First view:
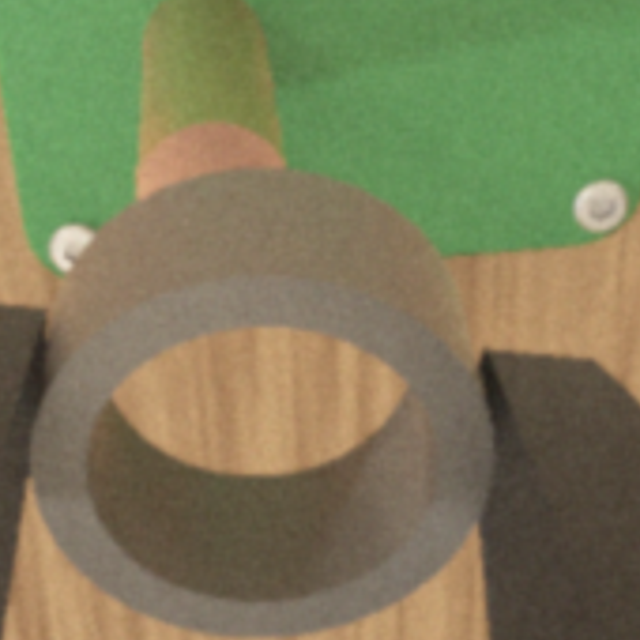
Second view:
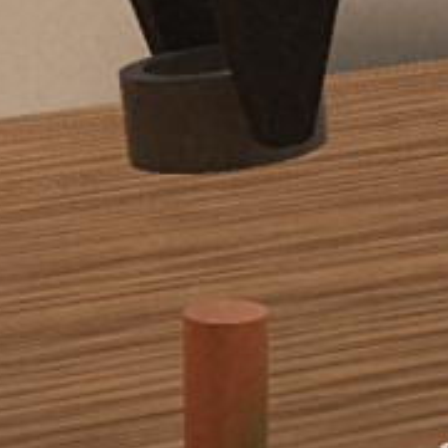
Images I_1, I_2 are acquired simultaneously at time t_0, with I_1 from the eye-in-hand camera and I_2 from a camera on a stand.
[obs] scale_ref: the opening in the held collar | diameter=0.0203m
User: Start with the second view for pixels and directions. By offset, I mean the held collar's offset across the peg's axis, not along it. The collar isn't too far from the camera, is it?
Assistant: No, it isn't.
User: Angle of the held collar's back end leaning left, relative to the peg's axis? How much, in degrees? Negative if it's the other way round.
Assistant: +5
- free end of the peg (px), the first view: (213, 195)
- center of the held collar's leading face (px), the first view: (258, 352)
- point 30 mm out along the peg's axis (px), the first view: (226, 397)
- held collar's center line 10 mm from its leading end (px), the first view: (261, 448)
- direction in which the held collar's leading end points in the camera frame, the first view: [-0.02, -0.62, 0.79]
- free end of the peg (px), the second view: (225, 311)
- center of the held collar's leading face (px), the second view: (227, 150)
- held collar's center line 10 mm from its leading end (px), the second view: (220, 77)
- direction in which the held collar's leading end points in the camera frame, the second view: [0.16, 0.94, 0.30]
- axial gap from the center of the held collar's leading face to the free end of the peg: 23 mm
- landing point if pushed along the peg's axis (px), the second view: (227, 316)
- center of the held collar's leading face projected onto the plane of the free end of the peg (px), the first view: (242, 203)
